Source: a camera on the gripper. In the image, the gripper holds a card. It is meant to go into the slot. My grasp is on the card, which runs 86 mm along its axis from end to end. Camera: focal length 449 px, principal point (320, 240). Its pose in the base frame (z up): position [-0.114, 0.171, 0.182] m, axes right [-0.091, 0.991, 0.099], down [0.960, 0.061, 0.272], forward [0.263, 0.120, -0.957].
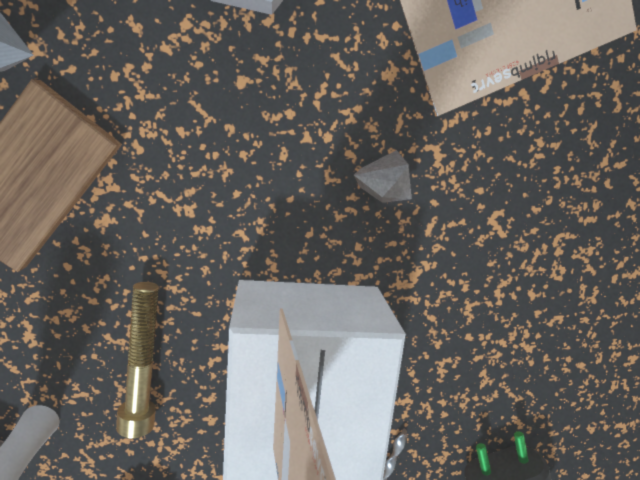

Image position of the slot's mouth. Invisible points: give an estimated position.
(315, 418)
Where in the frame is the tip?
(277, 381)
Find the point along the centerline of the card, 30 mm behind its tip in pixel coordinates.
(290, 443)
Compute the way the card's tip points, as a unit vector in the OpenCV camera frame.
[-0.21, -0.28, 0.94]
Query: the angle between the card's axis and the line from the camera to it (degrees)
34.2°
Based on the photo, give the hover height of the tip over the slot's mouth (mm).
2.5 mm
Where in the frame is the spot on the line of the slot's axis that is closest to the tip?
(316, 422)
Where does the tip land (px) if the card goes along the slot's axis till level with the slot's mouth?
(277, 377)
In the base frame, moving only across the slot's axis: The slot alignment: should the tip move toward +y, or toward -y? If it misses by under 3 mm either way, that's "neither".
+y
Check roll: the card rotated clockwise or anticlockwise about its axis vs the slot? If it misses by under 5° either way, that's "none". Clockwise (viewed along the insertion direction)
none
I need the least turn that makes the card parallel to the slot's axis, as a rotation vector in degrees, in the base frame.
[6, 0, 0]
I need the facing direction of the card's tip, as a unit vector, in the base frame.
[0.00, -0.11, -0.99]
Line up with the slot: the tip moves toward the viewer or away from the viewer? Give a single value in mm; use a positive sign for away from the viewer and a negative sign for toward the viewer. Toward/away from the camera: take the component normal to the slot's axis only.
18.4
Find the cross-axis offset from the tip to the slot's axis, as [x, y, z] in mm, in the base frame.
[16.4, 14.8, 0.0]
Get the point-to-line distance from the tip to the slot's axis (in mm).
22.1 mm
